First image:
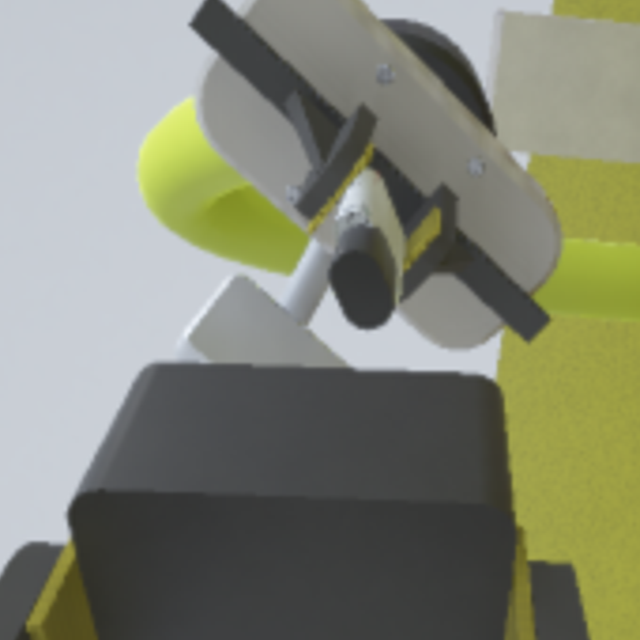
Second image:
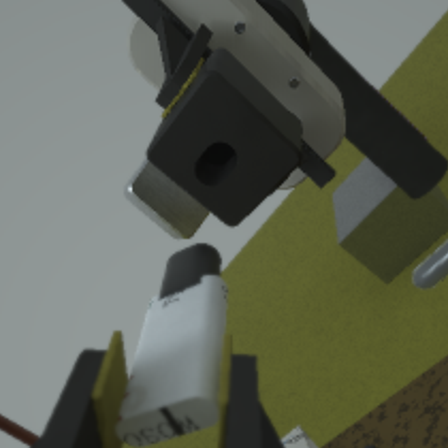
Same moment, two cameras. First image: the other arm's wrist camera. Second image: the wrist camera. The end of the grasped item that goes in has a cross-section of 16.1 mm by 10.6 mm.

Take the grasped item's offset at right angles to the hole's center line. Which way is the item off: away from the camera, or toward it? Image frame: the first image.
away
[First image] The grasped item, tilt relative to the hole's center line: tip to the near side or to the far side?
Near side
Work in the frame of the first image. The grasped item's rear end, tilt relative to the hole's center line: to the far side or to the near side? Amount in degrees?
6° to the far side
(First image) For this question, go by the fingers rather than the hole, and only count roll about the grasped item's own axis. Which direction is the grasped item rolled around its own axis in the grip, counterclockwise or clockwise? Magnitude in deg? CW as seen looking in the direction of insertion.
26° counterclockwise
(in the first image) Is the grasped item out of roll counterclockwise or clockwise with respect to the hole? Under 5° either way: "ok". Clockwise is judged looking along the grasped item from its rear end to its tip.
Clockwise
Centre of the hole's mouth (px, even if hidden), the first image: (322, 479)
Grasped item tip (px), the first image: (361, 291)
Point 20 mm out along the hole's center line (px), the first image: (335, 405)
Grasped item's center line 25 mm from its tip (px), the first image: (368, 256)
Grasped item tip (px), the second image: (194, 262)
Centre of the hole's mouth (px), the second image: (215, 164)
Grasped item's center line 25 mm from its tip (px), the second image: (185, 311)
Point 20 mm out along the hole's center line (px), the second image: (209, 189)
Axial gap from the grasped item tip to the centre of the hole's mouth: 67.7 mm
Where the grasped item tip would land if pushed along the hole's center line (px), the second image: (220, 161)
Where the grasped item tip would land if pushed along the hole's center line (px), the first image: (327, 492)
